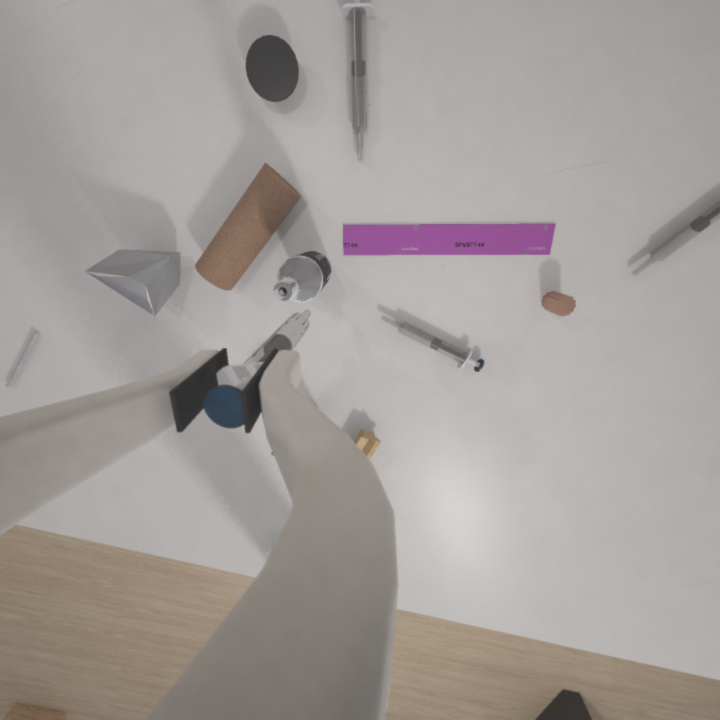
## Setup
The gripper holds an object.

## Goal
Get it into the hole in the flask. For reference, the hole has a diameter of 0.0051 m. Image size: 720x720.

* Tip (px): (307, 312)
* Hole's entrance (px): (282, 291)
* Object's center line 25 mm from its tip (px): (296, 326)
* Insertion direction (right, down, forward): [0.03, -0.36, 0.93]
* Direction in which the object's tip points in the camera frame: [0.07, -0.39, 0.92]
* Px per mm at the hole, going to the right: 1.9
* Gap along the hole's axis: 2.1 mm
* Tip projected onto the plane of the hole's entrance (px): (308, 311)
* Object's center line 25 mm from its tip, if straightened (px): (298, 325)
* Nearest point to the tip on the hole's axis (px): (281, 292)

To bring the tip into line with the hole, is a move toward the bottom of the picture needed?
No

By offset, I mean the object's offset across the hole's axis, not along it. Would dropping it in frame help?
No

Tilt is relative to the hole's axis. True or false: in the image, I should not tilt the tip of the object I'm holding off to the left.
False

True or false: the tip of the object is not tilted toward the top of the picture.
False

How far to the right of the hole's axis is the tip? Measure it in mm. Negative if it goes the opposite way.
13.2
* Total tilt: 3.3 degrees
